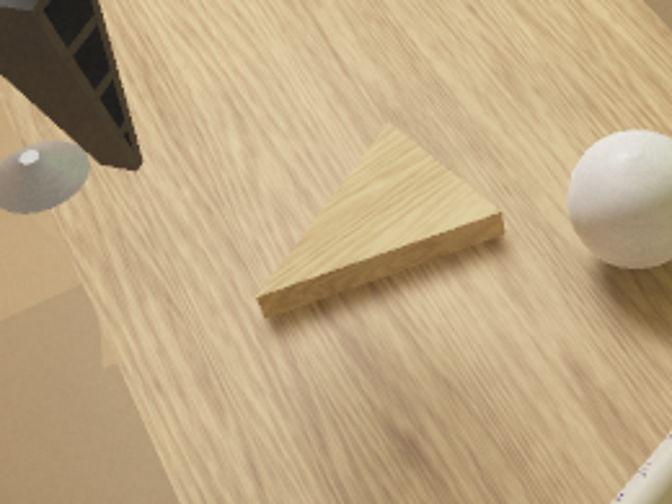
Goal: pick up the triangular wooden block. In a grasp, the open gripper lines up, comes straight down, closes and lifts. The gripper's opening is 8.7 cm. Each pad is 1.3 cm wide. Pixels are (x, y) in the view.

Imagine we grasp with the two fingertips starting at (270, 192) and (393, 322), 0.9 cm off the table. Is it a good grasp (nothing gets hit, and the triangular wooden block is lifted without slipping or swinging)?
Yes
